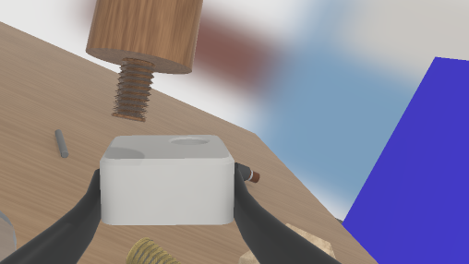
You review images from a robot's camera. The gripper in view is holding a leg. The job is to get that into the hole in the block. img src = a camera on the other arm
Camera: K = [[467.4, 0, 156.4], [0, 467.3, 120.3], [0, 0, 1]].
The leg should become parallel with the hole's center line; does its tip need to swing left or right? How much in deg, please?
Right, 11 degrees
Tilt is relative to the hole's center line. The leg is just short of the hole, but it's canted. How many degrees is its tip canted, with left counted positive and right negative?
+11°
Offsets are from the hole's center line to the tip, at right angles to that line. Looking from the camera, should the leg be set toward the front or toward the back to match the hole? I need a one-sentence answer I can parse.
It should be set toward the back.
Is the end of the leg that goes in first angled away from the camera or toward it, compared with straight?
toward
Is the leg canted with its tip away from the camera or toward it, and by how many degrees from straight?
Tip toward the camera, 11°
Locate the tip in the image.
(128, 119)
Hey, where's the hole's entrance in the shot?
(189, 140)
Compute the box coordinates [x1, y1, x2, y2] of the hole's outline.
[170, 137, 207, 144]
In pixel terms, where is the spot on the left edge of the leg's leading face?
(110, 115)
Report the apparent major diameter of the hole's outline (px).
37 px
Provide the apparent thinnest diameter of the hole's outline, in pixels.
7 px
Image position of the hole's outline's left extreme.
(170, 140)
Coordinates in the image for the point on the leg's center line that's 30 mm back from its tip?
(148, 10)
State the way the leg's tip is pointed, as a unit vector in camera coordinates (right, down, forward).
[-0.18, 0.98, -0.04]
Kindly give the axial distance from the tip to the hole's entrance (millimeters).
10 mm
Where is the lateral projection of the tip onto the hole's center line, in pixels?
(189, 109)
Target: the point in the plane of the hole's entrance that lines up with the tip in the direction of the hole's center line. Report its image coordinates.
(128, 154)
